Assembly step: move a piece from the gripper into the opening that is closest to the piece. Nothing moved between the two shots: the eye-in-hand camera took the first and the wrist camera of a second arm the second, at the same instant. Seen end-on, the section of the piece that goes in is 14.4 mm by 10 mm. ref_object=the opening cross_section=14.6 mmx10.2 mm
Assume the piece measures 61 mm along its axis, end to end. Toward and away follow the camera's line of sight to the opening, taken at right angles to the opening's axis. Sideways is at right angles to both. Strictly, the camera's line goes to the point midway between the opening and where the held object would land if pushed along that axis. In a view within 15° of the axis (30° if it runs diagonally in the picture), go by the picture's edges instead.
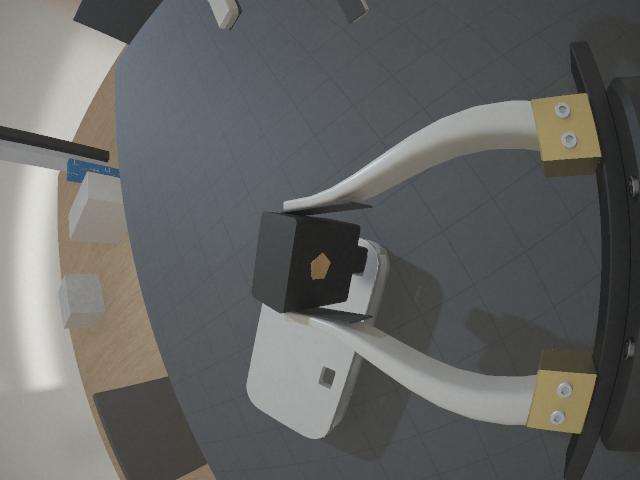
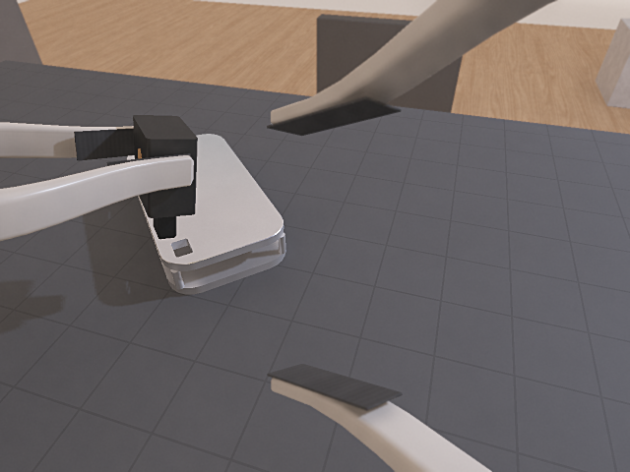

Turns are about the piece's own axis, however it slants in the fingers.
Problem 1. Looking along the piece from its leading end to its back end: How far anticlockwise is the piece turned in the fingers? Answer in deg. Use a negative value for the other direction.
13
